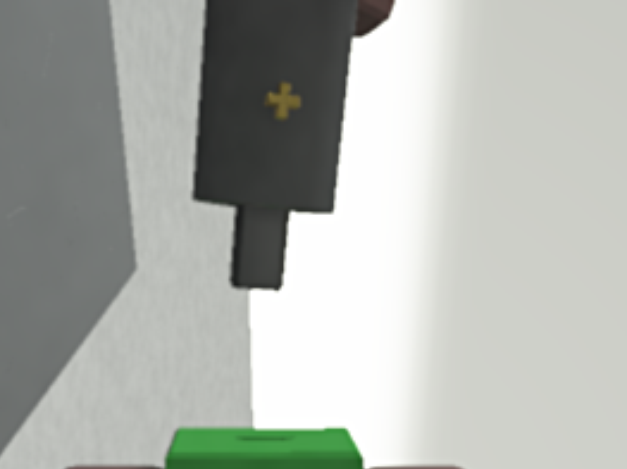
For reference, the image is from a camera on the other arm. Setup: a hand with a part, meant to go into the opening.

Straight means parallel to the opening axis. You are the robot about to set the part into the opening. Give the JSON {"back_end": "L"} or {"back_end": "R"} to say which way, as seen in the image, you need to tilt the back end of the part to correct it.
{"back_end": "L"}
